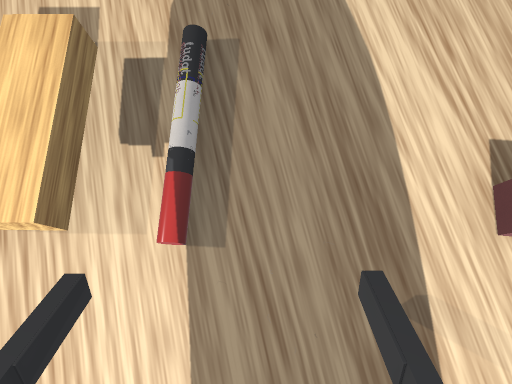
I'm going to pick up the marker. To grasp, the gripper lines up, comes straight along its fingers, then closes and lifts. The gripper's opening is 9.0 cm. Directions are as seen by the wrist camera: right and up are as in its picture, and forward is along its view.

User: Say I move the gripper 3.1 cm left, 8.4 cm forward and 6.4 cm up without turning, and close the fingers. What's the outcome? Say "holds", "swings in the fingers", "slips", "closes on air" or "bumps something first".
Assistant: holds

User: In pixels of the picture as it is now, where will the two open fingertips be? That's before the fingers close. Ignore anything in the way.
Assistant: (109, 136) and (260, 134)

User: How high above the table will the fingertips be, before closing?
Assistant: 1.3 cm
